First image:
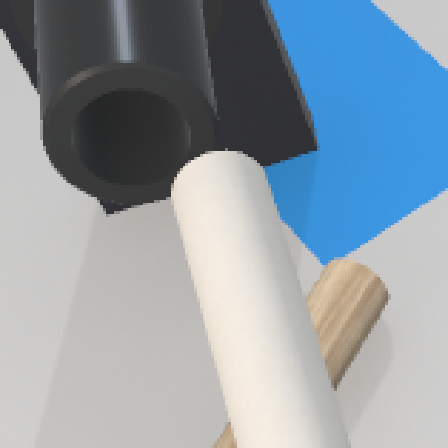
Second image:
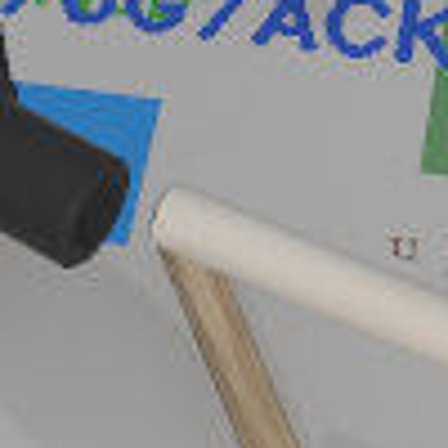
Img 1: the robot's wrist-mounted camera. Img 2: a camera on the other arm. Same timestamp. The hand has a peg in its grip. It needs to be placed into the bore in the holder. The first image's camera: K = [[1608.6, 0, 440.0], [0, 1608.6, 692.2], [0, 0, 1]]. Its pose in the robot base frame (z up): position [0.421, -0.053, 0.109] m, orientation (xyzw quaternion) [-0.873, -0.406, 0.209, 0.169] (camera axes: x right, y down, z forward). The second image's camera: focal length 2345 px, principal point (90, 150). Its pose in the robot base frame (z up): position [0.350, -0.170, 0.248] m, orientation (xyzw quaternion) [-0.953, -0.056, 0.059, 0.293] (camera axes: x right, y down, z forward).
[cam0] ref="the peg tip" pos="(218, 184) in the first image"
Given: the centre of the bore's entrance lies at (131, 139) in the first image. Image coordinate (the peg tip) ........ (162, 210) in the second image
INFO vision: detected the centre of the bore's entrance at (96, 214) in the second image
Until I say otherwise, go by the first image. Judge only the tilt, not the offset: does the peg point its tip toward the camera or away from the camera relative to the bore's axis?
Away
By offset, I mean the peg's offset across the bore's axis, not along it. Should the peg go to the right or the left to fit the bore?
It should go to the left.
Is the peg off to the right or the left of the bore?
It's off to the right.
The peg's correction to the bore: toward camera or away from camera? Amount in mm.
Toward camera, 1.1 mm.
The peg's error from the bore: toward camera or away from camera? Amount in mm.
Away from camera, 1.1 mm.
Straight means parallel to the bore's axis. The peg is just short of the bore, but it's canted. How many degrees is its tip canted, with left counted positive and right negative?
+5°
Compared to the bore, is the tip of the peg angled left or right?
Left.
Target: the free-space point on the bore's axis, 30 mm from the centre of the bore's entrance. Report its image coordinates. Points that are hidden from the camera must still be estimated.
(160, 421)
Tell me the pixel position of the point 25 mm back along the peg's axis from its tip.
(283, 410)
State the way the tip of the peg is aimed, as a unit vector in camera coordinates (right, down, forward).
[-0.26, -0.82, 0.51]
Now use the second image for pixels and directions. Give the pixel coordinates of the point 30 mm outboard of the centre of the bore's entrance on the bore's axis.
(320, 337)
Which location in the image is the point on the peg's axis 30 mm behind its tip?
(399, 311)
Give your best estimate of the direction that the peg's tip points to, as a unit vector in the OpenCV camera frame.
[-0.87, -0.36, 0.34]
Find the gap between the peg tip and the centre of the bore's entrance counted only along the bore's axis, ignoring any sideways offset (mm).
4.8 mm
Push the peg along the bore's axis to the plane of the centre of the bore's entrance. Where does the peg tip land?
(127, 192)
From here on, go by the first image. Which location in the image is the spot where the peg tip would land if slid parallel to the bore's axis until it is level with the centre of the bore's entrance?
(212, 144)
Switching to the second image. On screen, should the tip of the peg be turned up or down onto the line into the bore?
up
